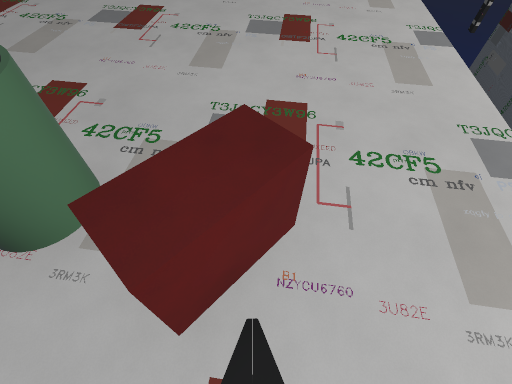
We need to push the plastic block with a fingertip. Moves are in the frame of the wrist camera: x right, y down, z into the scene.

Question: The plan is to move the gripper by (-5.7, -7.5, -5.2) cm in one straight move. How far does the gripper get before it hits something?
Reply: About 4.0 cm

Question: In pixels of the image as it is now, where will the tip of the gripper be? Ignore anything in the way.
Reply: (75, 169)

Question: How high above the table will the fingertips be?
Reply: 9.6 cm
